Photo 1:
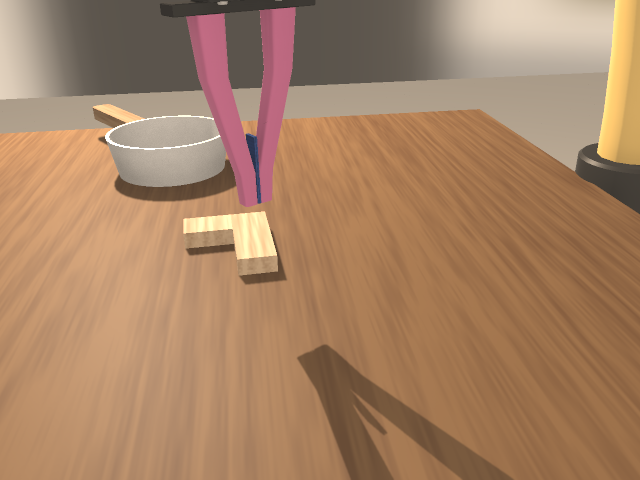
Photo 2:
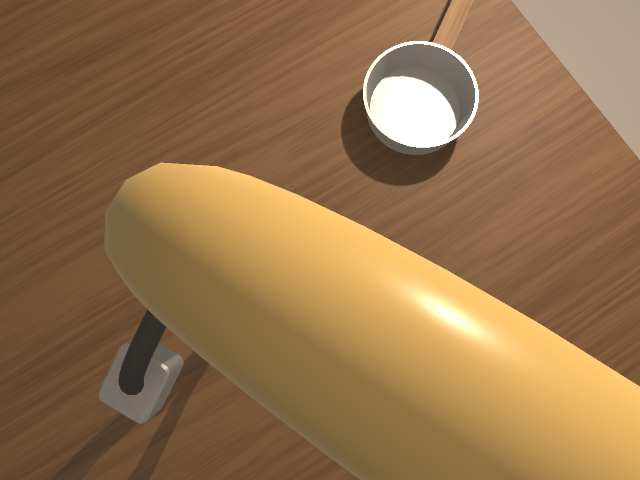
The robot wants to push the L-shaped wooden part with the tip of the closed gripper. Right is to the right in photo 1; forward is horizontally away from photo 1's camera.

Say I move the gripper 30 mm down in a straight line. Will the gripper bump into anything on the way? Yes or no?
No
